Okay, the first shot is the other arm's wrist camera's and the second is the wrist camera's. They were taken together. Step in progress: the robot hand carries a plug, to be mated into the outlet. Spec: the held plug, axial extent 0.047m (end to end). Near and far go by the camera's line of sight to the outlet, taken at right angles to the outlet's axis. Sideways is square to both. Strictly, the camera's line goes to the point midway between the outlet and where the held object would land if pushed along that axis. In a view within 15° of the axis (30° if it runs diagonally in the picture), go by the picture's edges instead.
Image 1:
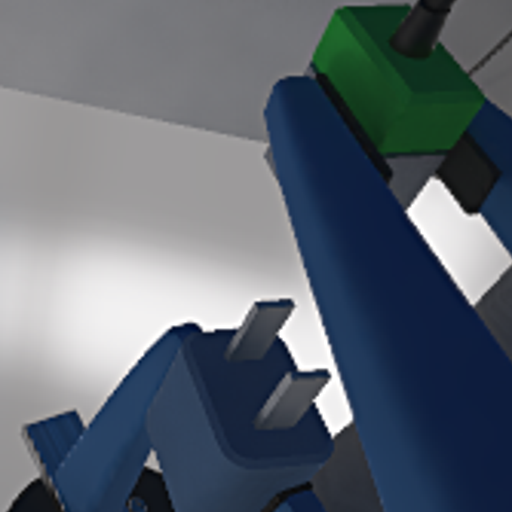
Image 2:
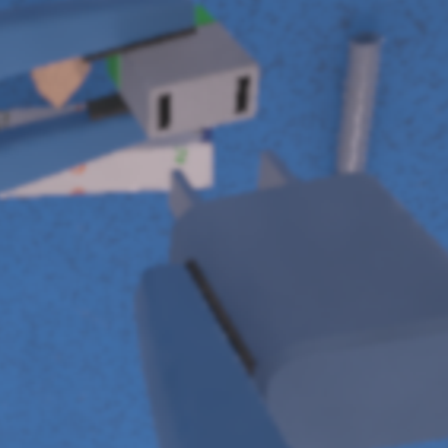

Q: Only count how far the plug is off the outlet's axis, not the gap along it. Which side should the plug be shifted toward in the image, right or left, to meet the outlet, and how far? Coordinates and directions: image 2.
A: Right, 4.4 mm
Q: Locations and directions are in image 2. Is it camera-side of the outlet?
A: Yes.
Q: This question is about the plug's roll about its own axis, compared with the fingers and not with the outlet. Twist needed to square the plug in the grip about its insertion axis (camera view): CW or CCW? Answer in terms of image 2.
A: CW
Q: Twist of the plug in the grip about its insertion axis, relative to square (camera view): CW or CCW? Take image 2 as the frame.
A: CCW
